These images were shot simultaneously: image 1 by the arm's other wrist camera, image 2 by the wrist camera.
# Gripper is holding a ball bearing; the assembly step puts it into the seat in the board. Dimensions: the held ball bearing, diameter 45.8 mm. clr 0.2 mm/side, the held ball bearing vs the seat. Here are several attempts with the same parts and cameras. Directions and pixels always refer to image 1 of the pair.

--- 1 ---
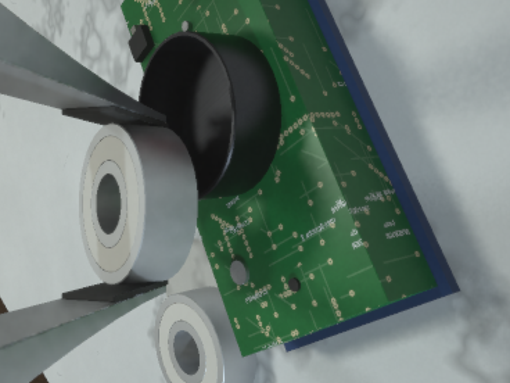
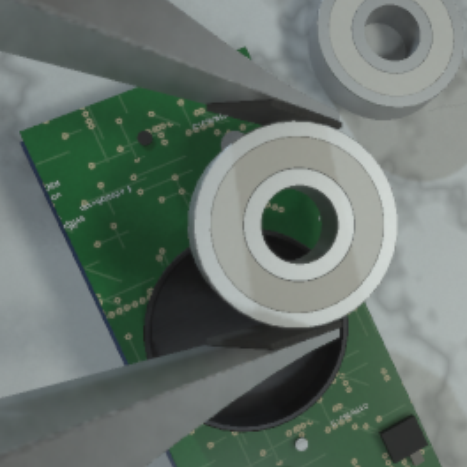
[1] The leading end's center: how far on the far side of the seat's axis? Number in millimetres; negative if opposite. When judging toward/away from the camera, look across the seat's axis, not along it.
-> 8.0
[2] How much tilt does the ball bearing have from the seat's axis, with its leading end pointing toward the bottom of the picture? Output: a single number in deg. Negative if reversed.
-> 5.7
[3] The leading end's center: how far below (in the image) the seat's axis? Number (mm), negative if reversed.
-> 24.7
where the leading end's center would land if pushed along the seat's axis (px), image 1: (171, 202)
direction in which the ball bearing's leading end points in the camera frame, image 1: [0.84, 0.00, 0.54]

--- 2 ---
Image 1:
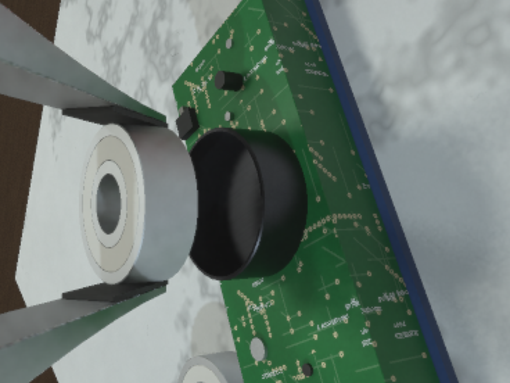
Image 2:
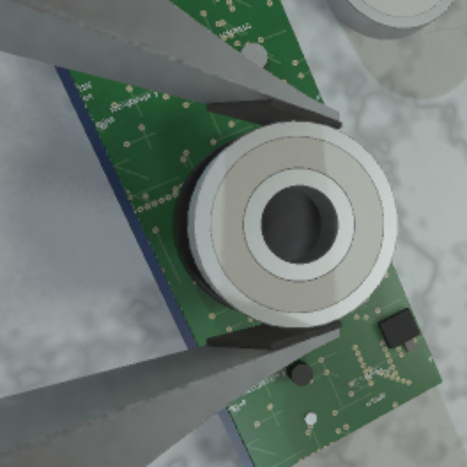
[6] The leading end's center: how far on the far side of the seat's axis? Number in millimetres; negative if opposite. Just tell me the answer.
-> 0.0
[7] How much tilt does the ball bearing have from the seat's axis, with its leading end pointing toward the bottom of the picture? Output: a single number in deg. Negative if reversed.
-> 0.0
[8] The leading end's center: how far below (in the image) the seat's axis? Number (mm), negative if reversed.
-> 0.0
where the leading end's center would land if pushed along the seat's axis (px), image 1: (215, 203)
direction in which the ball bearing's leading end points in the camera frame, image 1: [0.84, 0.00, 0.54]

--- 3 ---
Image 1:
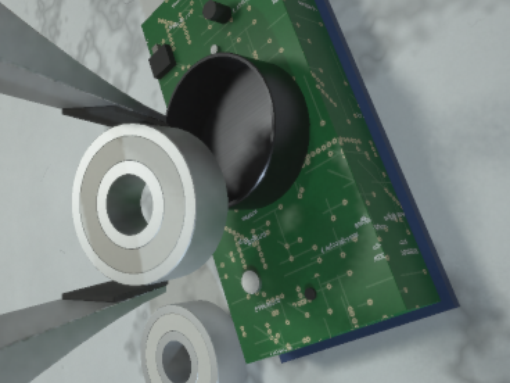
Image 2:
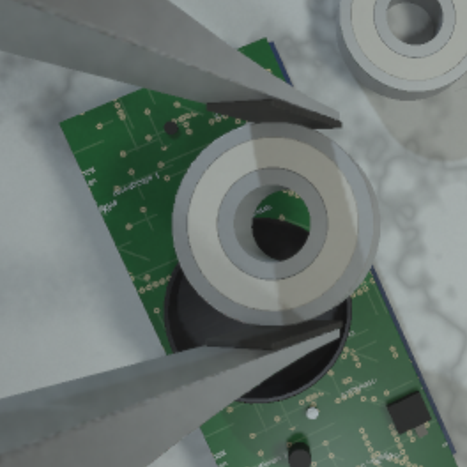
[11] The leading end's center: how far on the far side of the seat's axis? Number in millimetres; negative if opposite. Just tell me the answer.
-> 5.3
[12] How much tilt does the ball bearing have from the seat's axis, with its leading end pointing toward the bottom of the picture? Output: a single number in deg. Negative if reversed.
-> -0.7
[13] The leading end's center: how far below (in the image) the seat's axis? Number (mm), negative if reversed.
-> 22.7
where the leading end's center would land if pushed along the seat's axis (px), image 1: (197, 203)
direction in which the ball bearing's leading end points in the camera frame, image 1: [0.56, -0.03, 0.83]

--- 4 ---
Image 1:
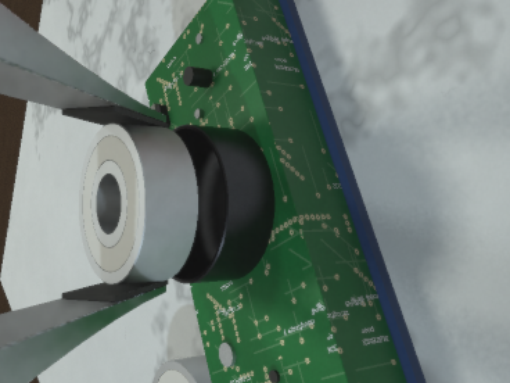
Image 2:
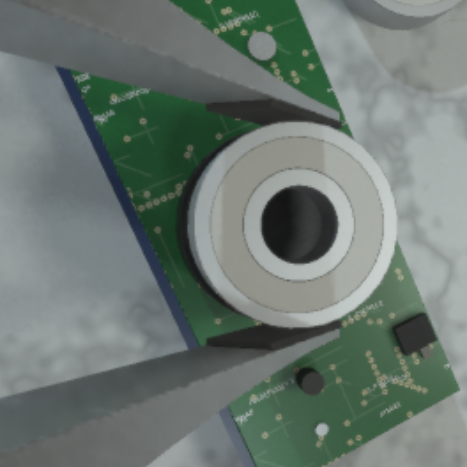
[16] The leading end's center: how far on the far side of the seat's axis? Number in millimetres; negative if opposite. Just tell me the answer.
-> -0.1
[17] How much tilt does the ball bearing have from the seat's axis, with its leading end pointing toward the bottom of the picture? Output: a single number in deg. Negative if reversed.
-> 0.1
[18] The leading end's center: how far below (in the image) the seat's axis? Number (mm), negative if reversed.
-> 0.0
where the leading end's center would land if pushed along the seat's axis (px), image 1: (181, 204)
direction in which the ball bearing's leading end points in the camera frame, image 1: [0.84, 0.00, 0.54]

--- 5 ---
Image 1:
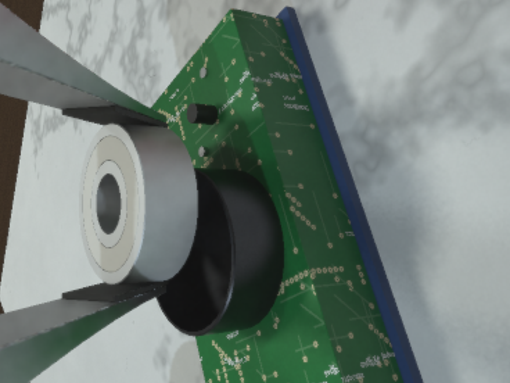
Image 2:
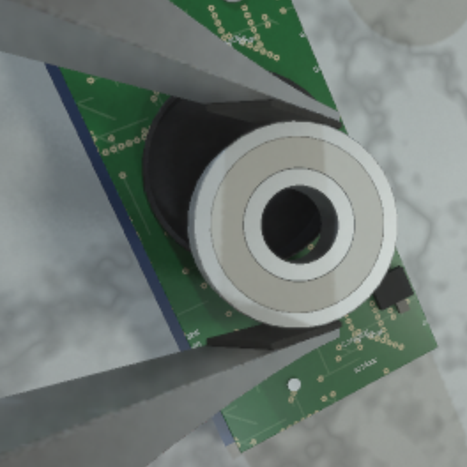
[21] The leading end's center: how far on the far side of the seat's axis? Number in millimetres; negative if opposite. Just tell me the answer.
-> 7.8
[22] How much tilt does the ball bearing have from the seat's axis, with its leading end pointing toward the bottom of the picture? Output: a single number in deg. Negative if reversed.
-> 0.0
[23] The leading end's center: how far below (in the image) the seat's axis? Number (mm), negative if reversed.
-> -14.2
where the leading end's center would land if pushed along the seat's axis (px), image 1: (170, 203)
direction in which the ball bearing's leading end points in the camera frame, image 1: [0.84, 0.00, 0.54]
